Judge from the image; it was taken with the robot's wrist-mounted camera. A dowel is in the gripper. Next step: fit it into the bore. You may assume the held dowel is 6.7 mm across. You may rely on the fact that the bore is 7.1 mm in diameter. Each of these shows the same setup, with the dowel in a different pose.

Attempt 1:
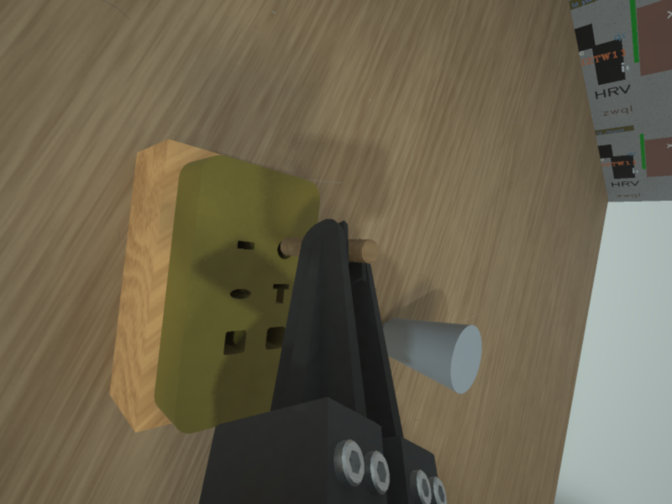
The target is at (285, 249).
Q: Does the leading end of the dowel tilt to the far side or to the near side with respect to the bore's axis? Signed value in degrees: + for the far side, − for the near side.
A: 3.6
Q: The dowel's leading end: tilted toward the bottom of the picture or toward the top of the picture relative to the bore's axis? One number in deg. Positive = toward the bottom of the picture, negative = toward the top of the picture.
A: 1.2

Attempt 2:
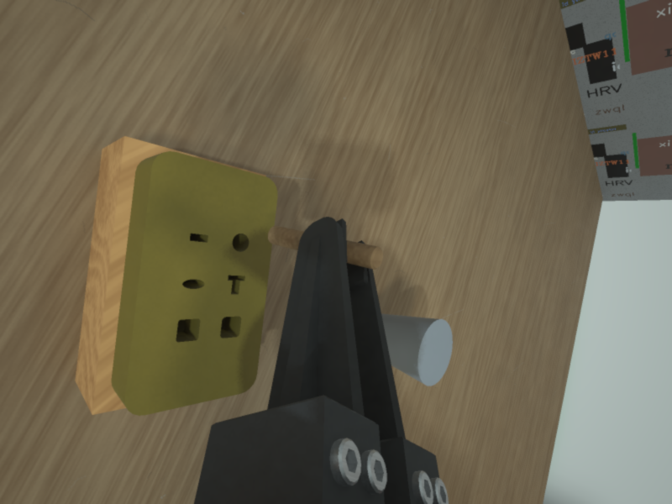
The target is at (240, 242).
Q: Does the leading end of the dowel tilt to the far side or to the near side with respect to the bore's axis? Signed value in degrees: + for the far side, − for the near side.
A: -10.9
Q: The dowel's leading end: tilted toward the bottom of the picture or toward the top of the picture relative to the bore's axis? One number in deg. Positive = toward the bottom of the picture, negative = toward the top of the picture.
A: -5.7

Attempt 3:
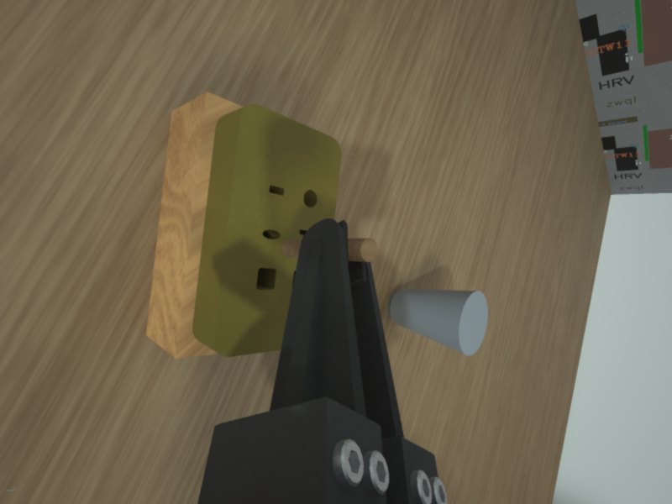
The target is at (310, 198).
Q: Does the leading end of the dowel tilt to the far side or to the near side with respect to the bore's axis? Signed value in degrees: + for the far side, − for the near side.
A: 4.6
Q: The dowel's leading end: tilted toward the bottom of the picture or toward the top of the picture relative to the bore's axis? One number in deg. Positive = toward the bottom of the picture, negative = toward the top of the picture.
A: 3.6

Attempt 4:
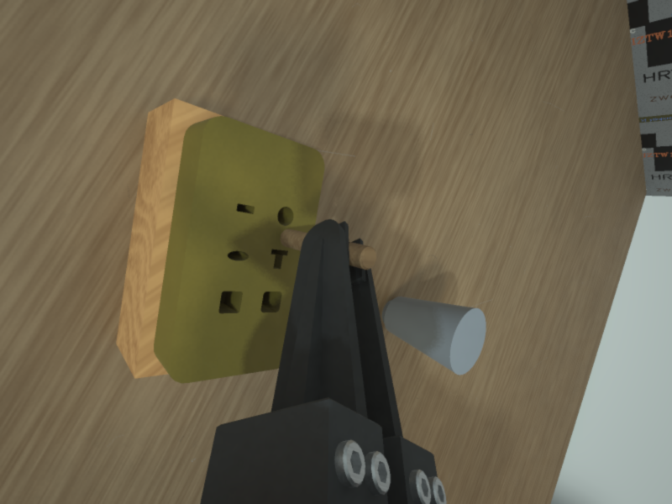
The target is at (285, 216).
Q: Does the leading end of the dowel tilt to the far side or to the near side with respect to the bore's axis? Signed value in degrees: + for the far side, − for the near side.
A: 0.2
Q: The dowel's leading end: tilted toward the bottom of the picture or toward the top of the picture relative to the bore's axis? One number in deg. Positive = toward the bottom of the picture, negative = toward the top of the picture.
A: -0.5

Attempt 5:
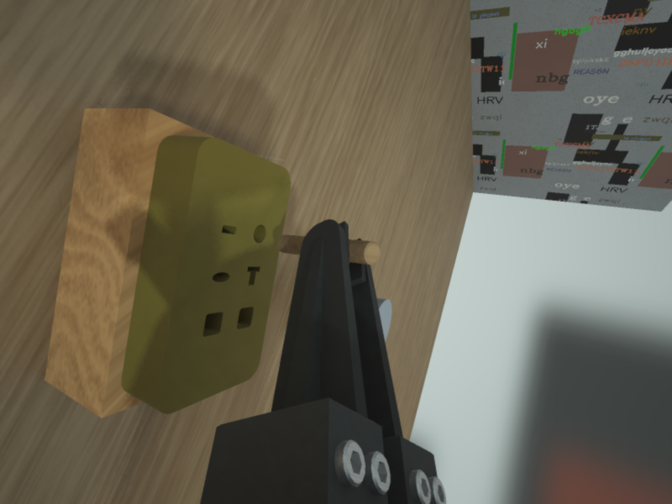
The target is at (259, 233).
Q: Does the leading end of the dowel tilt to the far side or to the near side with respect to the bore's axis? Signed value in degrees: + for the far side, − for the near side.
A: 19.4
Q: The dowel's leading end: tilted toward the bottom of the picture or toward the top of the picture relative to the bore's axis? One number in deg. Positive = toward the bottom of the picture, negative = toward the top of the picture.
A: 3.7

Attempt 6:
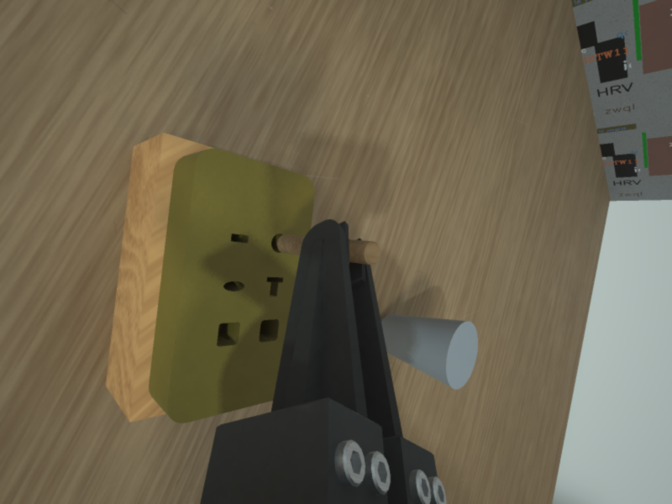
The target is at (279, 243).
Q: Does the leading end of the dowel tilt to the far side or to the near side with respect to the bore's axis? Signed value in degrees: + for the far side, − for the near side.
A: 0.0
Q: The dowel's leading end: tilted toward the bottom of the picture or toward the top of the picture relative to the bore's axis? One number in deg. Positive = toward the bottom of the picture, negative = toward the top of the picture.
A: 0.0

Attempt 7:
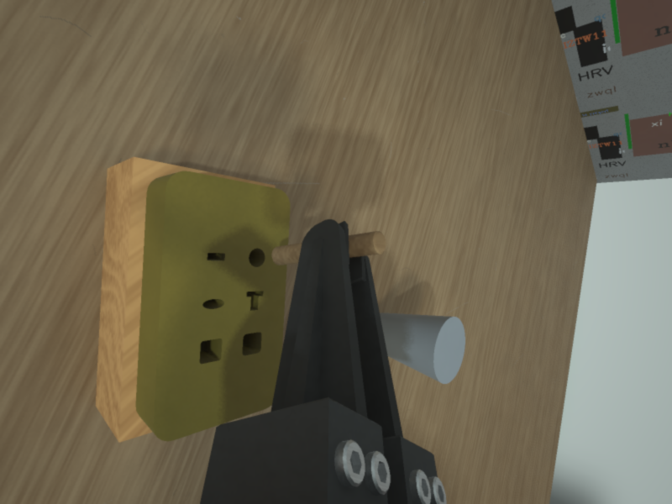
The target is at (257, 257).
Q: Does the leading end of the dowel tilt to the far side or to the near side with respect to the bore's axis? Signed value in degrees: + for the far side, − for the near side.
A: -6.5
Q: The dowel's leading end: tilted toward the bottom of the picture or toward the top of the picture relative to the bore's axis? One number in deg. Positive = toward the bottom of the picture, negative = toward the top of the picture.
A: 9.4

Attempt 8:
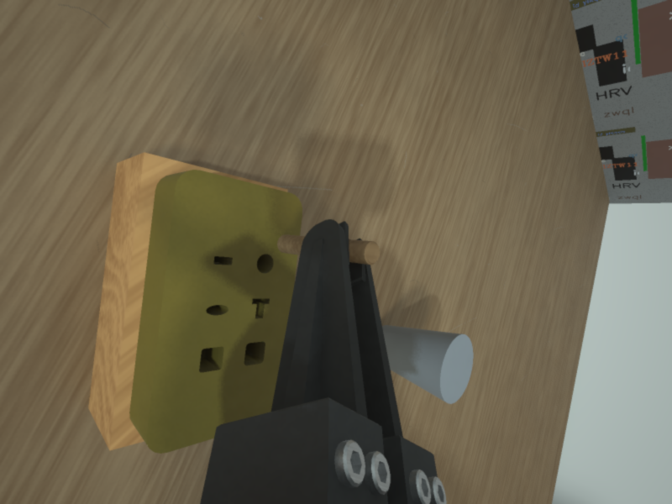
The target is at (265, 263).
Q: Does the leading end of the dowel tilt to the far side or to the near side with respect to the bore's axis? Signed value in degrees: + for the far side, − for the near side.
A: 0.0
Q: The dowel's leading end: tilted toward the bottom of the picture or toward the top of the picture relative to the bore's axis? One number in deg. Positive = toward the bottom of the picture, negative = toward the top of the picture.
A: 0.0
